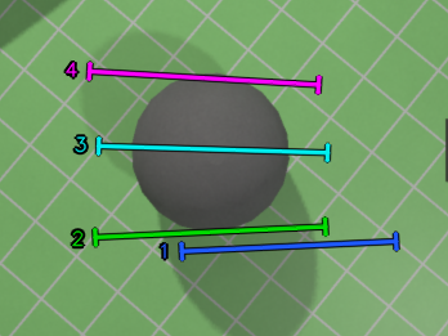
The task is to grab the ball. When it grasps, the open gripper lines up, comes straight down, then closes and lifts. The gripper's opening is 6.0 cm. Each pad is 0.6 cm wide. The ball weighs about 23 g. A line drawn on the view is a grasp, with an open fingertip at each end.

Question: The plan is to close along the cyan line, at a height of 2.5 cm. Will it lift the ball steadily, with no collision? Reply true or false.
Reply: true
